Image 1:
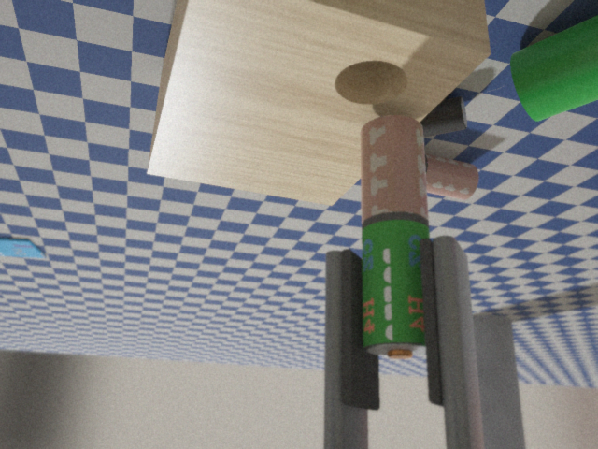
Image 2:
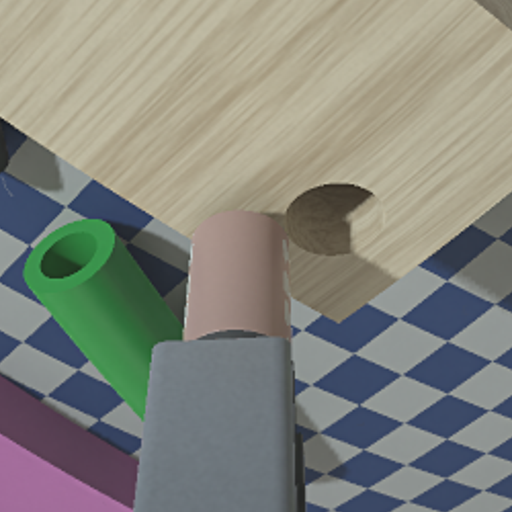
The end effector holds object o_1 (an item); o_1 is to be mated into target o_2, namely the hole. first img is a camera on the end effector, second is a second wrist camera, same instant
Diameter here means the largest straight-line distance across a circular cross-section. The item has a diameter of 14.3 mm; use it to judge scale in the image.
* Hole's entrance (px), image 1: (370, 83)
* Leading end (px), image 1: (391, 130)
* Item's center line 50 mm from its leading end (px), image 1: (399, 350)
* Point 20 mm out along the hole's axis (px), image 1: (372, 168)
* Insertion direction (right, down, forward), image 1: [0.02, -0.93, 0.37]
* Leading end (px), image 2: (240, 242)
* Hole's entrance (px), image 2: (334, 220)
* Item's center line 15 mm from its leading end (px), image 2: (237, 317)
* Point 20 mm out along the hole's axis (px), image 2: (343, 318)
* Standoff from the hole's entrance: 0.4 cm
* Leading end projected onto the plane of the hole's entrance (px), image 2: (240, 227)
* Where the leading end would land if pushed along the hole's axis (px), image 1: (390, 117)
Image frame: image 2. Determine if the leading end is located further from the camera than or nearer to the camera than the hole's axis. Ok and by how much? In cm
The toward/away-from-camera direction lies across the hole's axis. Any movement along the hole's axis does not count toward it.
Further, 0.1 cm
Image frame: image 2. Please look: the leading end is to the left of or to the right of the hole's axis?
Left
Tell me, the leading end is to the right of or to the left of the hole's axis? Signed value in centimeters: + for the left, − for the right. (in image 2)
+1.4
